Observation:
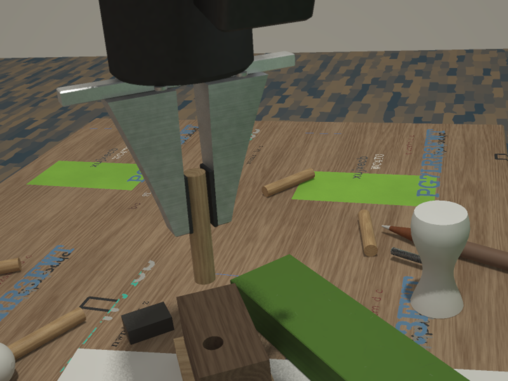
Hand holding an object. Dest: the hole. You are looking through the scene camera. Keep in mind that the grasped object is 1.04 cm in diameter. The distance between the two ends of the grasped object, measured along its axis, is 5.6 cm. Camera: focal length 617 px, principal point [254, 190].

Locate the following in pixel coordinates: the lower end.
[205, 278]

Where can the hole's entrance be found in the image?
[213, 343]

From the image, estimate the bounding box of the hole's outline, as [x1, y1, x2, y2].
[202, 336, 223, 350]

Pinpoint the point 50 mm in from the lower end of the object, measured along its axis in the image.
[195, 184]

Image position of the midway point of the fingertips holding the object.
[199, 225]

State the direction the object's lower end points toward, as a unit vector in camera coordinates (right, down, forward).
[0.06, 0.91, 0.40]

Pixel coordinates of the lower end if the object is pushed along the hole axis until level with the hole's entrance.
[215, 347]

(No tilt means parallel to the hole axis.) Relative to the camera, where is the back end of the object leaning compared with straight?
Away from the camera

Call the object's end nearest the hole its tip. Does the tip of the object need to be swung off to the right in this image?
Yes.

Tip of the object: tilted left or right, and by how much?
Left by 2°

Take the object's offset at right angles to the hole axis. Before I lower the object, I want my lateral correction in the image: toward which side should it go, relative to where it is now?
The left.

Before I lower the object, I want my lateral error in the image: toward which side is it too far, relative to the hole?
The right.

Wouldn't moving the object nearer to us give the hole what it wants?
No

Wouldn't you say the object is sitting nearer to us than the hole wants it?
Yes
